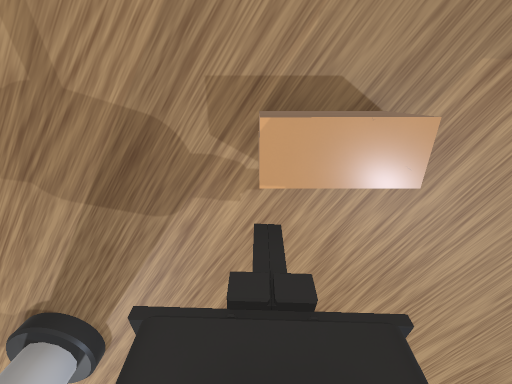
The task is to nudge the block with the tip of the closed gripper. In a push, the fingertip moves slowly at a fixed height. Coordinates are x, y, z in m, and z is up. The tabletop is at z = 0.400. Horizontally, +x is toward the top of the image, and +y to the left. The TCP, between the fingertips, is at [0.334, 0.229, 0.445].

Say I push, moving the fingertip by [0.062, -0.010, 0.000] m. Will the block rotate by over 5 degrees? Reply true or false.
true
